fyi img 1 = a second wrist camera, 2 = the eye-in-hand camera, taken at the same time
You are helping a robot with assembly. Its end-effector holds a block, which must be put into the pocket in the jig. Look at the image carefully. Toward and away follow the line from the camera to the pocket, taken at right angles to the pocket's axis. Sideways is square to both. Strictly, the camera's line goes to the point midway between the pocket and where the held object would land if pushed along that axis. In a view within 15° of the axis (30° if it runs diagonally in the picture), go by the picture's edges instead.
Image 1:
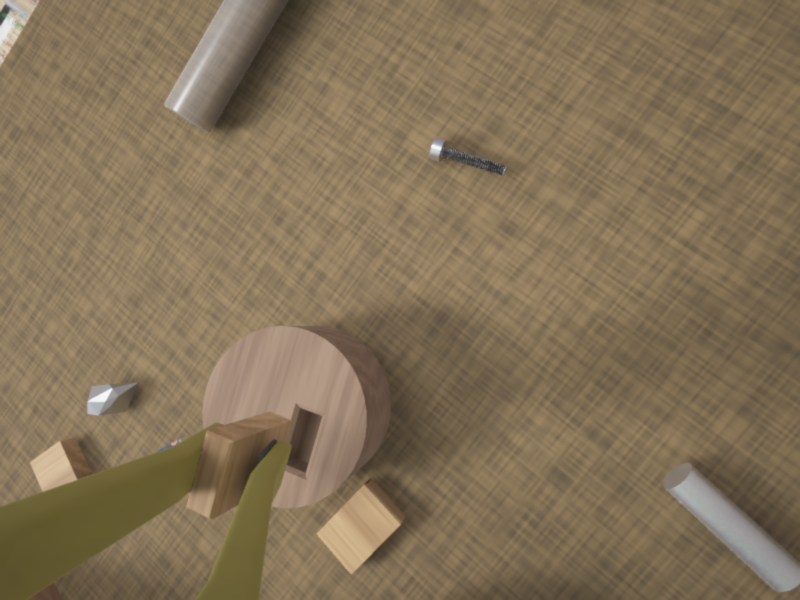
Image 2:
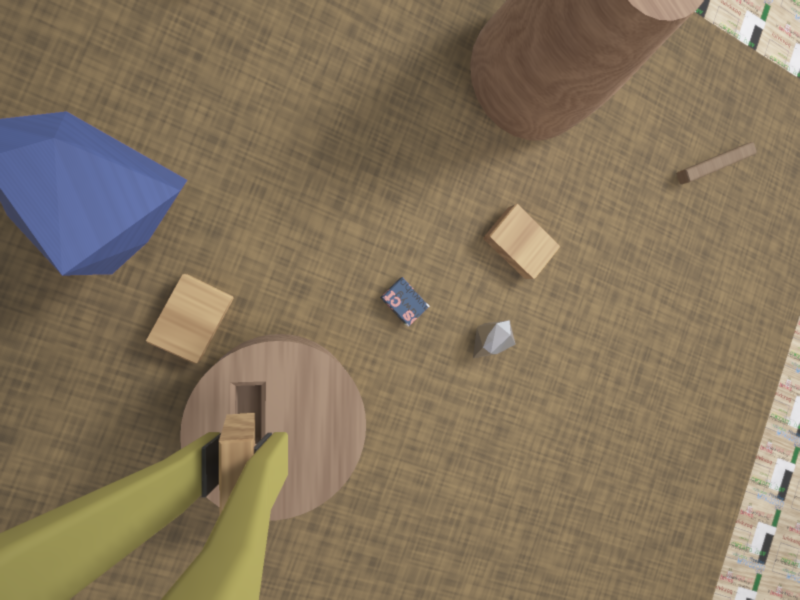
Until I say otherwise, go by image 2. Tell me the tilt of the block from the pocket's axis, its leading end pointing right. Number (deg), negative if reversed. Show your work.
Leading end at [240, 446]
30 mm back along its center line: [237, 472]
If it were straight, that would be at [232, 473]
The difference has a component of 4.9 px right
At about 3.12 px/mm, that's 4.9 / 3.12 = 1.6 mm
Its tail end leans asin(1.6 / 30) = 3° that way, so its leading end points left
Answer: -3

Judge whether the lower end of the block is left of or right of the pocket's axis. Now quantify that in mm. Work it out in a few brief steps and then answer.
Leading end at [240, 446], pocket at [248, 416]
Gap along the axis ≈ 29.3 mm
Pushed straight in, it lands at [246, 426]
Its miss has a component of 1.1 px left
Scale that way ≈ 2.29 px/mm
Offset = 1.1 / 2.29 = 0.5 mm
Answer: Left, 0.5 mm

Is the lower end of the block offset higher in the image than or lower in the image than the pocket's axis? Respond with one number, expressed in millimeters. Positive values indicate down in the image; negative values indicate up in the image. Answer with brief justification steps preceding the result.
Leading end at [240, 446], pocket at [248, 416]
Gap along the axis ≈ 29.3 mm
Pushed straight in, it lands at [246, 426]
Its miss has a component of 10.4 px down in the image
Scale that way ≈ 2.18 px/mm
Offset = 10.4 / 2.18 = 4.8 mm
Answer: 4.8

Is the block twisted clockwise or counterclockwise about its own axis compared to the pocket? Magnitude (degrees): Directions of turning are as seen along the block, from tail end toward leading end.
Counterclockwise, 1°
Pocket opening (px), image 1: [301, 441]
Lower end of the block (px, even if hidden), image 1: [273, 447]
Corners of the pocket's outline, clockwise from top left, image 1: [298, 408], [320, 416], [303, 474], [281, 465]
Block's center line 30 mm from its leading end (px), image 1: [224, 467]
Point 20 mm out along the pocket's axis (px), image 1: [280, 452]
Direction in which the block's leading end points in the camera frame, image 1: [0.29, 0.06, 0.96]
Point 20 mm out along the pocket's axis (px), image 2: [244, 427]
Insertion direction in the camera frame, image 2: [-0.23, -0.01, 0.97]
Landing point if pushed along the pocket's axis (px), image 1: [304, 431]
